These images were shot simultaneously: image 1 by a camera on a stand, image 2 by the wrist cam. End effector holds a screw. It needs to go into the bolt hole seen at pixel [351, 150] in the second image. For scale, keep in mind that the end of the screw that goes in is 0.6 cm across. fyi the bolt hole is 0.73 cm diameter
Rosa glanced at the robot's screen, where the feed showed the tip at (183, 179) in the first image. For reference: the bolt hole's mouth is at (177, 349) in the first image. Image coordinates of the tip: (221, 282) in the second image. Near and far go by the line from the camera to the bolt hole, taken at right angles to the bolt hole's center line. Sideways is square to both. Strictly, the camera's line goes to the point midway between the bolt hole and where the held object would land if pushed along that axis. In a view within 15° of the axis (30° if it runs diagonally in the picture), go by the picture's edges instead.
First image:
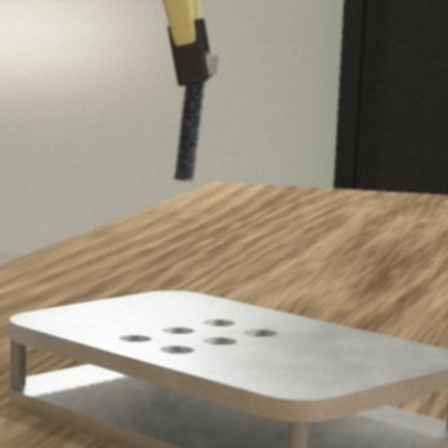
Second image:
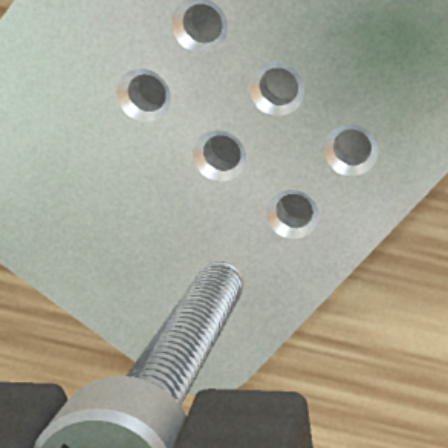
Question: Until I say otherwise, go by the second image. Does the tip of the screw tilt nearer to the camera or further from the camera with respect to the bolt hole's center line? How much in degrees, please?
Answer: further, 6.5°
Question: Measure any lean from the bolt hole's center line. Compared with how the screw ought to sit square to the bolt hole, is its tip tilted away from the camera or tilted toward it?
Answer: Away from the camera
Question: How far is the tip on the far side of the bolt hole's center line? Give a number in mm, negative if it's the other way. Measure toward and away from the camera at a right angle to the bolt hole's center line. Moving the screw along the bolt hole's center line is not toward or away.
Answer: +4
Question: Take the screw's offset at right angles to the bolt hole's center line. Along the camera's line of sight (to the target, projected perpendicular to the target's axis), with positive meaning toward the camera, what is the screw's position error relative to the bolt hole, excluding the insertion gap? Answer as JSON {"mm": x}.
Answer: {"mm": -4}
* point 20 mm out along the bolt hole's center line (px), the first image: (179, 281)
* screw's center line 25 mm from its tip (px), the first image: (194, 91)
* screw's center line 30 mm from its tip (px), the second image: (127, 433)
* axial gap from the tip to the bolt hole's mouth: 48 mm
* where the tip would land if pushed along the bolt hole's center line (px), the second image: (305, 150)
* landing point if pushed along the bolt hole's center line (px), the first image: (178, 343)
